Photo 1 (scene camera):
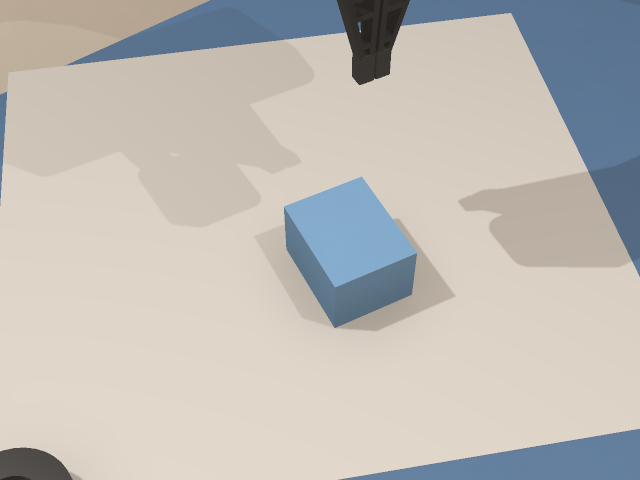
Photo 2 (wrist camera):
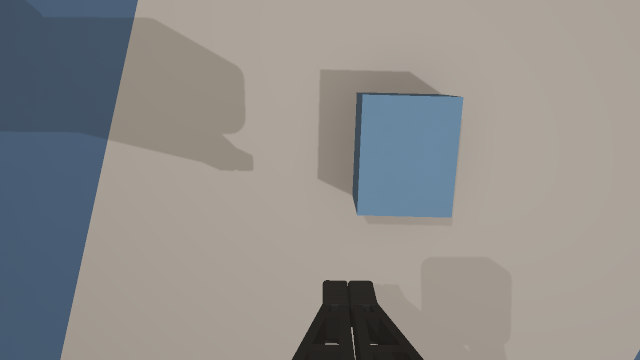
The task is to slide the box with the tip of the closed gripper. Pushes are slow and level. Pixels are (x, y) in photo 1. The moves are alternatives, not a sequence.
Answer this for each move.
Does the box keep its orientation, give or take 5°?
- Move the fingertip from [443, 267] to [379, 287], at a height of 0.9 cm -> No.
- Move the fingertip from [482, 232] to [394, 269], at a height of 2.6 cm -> No.
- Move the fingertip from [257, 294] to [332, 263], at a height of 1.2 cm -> Yes.
